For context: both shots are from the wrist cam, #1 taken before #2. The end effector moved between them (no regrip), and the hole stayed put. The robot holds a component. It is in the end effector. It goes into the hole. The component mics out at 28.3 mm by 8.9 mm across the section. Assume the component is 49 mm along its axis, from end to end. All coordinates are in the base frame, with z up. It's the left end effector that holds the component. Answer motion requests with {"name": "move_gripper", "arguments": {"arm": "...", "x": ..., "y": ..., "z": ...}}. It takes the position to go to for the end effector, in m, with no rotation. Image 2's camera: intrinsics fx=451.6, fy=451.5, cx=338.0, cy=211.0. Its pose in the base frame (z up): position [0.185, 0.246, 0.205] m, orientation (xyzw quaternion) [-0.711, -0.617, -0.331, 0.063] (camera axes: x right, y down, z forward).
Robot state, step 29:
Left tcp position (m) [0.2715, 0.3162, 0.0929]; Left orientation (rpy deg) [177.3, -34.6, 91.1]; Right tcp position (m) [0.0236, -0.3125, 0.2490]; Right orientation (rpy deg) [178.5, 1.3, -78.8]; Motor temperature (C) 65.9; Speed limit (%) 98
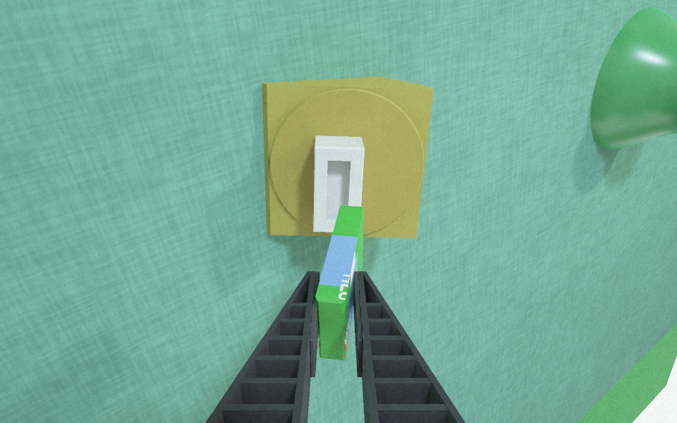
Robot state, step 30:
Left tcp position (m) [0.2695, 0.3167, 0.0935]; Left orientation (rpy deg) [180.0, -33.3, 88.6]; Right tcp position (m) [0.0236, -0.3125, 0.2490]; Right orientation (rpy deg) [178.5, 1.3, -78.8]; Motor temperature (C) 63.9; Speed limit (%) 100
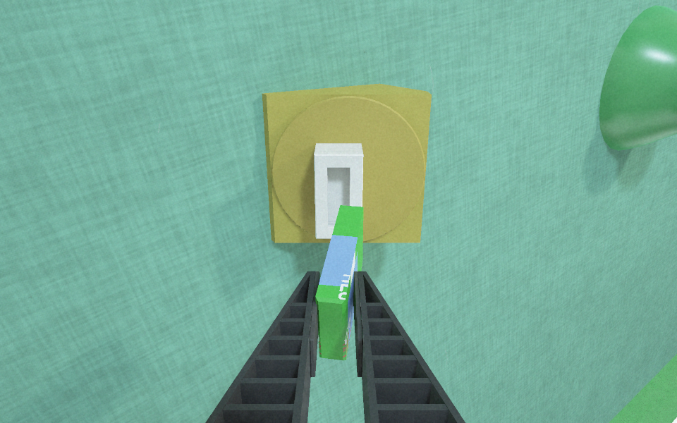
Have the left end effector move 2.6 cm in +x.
{"name": "move_gripper", "arguments": {"arm": "left", "x": 0.2955, "y": 0.3167, "z": 0.0935}}

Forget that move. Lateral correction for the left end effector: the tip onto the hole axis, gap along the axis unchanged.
{"name": "move_gripper", "arguments": {"arm": "left", "x": 0.2665, "y": 0.3123, "z": 0.0906}}
